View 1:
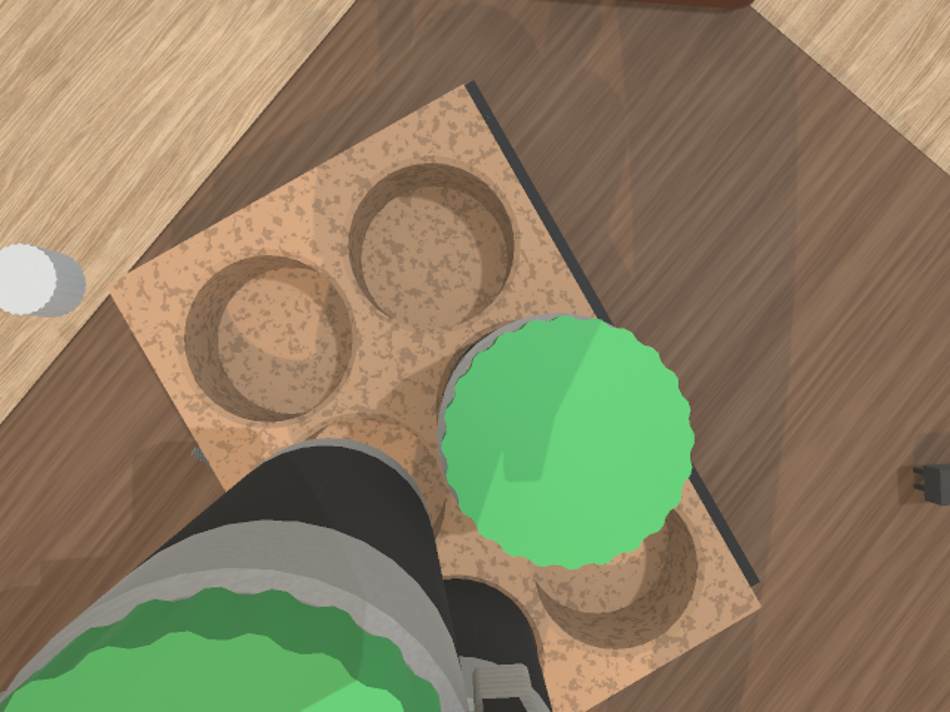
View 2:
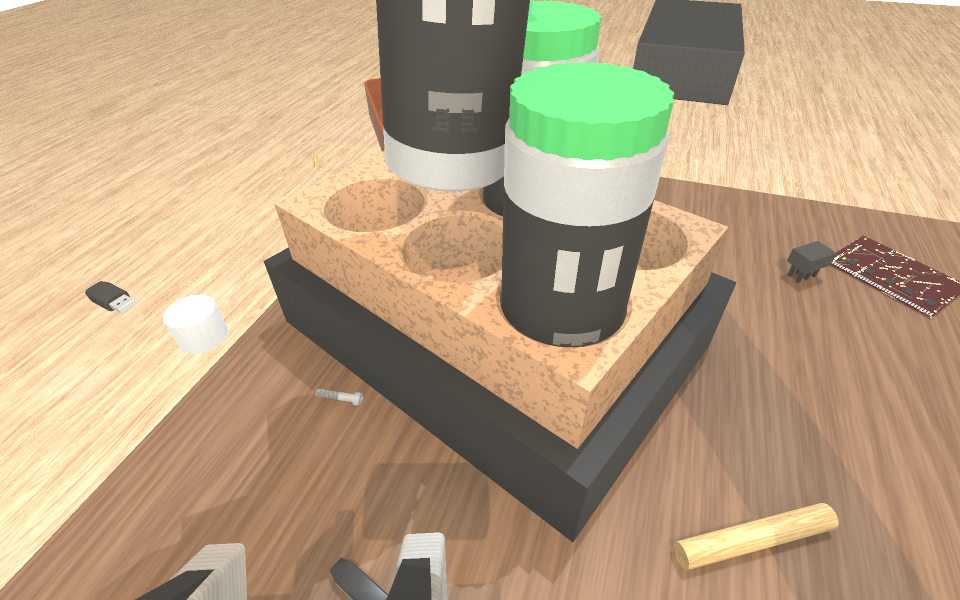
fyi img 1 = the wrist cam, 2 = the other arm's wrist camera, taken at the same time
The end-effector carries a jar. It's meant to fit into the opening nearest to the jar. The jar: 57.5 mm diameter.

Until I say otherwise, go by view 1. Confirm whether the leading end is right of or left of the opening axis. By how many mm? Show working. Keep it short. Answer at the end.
Leading end at (330, 538), opening at (361, 501)
Gap along the axis ≈ 47.3 mm
Pushed straight in, it lands at (354, 502)
Its miss has a component of 7.2 px left
Scale that way ≈ 2.86 px/mm
Offset = 7.2 / 2.86 = 2.5 mm
Final answer: 2.5 mm left
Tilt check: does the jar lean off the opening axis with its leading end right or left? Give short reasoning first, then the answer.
Leading end at (330, 538)
50 mm back along its center line: (307, 602)
If it were straight, that would be at (286, 602)
The difference has a component of 20.6 px right
At about 4.79 px/mm, that's 20.6 / 4.79 = 4.3 mm
Its rear end leans asin(4.3 / 50) = 5° that way, so its leading end points left
Final answer: left
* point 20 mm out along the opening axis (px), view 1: (353, 515)
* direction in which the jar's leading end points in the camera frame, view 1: [-0.11, -0.01, 0.99]
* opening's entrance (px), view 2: (457, 243)
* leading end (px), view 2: (448, 162)
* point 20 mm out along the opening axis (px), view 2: (455, 211)
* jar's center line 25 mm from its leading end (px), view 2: (450, 108)
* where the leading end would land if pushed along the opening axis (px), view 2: (453, 244)
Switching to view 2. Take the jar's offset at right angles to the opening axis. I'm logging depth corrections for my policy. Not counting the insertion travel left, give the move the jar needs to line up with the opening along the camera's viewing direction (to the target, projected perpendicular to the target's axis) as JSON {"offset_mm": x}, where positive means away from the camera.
{"offset_mm": 0.8}
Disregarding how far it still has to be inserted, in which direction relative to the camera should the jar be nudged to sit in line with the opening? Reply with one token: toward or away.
away
